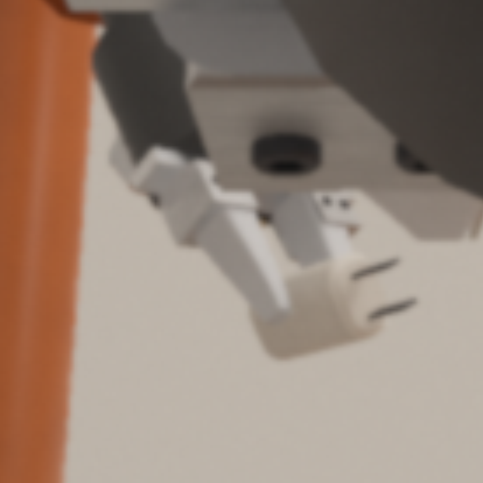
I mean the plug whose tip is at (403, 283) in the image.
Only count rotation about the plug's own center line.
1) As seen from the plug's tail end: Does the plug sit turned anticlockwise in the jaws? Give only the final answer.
No
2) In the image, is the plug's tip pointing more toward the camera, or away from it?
Toward
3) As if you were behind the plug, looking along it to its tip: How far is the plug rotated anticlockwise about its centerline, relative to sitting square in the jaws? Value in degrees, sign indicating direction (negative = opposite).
-26
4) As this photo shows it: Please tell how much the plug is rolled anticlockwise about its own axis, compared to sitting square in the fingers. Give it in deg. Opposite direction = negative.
26
